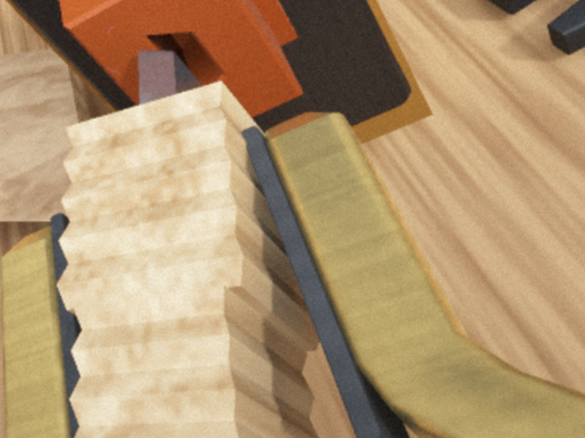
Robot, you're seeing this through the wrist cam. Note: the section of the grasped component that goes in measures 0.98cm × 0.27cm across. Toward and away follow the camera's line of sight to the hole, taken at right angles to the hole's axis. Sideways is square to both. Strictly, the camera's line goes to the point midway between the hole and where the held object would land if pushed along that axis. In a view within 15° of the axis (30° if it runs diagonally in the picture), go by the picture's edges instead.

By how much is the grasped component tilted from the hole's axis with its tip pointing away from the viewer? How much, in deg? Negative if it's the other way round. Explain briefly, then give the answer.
If it were straight, the grasped component would be seen about 47° from end-on
It's seen about 54° from end-on
Its tail end leans 54 - 47 = 7° away from the viewer, so its tip points toward the viewer
=> -7

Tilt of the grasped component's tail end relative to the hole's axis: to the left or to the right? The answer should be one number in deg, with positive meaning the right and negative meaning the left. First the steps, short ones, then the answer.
Tip at [175, 72]
20 mm back along its center line: [190, 282]
If it were straight, that would be at [235, 263]
The difference has a component of 50.0 px to the left
At about 13.54 px/mm, that's 50.0 / 13.54 = 3.7 mm
Its tail end leans asin(3.7 / 20) = 11° that way, so its tip points to the right
=> -11

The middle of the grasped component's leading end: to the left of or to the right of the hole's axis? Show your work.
Tip at [175, 72], hole at [190, 64]
Gap along the axis ≈ 0.7 mm
Pushed straight in, it lands at [174, 67]
Its miss has a component of 17.0 px to the left
Scale that way ≈ 10.68 px/mm
Offset = 17.0 / 10.68 = 1.6 mm
=> Left
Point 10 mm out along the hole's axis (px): [218, 145]
